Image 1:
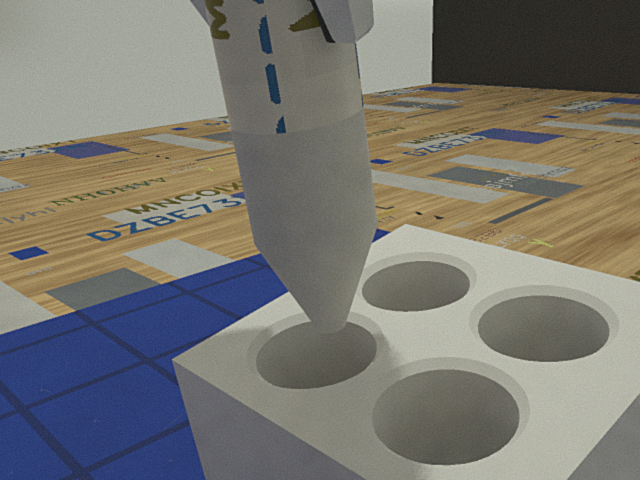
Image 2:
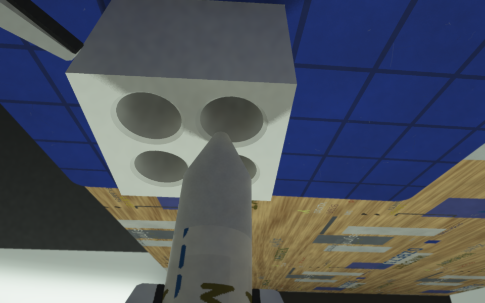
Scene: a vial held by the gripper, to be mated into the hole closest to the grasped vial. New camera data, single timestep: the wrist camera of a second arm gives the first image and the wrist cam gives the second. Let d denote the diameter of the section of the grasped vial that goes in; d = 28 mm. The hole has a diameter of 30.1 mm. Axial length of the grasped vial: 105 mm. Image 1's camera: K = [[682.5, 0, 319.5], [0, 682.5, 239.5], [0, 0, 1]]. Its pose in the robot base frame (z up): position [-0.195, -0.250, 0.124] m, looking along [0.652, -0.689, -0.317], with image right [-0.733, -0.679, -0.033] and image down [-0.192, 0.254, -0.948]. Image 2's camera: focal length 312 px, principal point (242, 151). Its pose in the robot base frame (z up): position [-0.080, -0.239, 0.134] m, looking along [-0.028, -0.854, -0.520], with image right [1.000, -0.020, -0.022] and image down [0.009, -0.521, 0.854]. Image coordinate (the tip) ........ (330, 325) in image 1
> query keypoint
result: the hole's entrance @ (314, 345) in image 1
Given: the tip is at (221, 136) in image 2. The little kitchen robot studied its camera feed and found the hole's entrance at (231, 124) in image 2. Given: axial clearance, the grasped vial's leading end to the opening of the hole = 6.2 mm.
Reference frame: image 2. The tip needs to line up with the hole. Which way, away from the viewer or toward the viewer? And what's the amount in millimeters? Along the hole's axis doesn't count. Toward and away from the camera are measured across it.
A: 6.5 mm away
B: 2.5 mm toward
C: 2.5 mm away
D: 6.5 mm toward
B
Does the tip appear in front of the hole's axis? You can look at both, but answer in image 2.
No
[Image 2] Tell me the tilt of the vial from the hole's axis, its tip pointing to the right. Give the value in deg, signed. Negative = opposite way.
0.0
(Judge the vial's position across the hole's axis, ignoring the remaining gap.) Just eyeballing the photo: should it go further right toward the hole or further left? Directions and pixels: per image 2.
It should go further right.
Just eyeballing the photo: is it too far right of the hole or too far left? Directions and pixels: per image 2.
It's too far left.
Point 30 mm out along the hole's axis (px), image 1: (295, 235)
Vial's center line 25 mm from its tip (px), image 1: (315, 230)
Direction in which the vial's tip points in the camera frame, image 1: [0.14, 0.90, 0.41]
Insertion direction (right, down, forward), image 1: [0.14, 0.90, 0.41]
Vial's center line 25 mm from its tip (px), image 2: (217, 181)
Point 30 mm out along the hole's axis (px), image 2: (228, 176)
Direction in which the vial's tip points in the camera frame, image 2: [0.01, -0.76, 0.65]
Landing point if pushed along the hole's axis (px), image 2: (221, 127)
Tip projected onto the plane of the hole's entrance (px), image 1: (334, 347)
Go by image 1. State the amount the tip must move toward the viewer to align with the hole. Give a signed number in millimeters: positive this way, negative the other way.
-2.1
